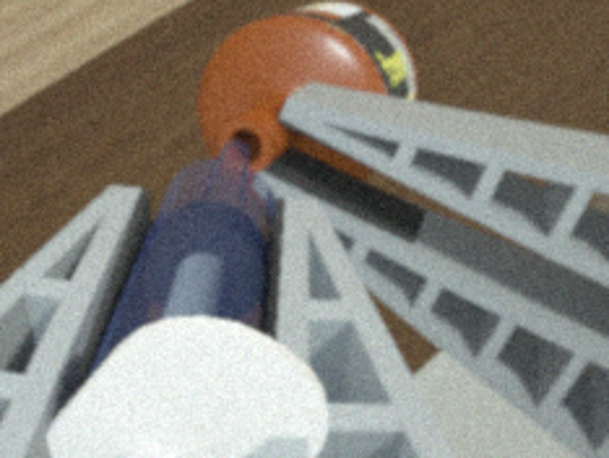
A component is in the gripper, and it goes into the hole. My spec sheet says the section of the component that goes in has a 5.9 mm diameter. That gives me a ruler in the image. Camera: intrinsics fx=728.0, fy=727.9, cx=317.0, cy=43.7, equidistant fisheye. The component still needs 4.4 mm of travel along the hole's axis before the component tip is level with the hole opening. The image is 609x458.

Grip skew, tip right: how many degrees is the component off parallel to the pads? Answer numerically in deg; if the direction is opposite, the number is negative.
0
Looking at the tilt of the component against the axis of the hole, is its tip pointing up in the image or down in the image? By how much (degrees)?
up, 5°
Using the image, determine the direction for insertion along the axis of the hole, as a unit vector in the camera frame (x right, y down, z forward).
[0.28, -0.13, 0.95]
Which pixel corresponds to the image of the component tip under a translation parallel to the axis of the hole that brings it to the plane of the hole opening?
(245, 146)
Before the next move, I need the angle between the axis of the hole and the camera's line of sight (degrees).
27°
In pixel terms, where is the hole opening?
(245, 146)
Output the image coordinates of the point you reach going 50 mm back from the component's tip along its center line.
(192, 325)
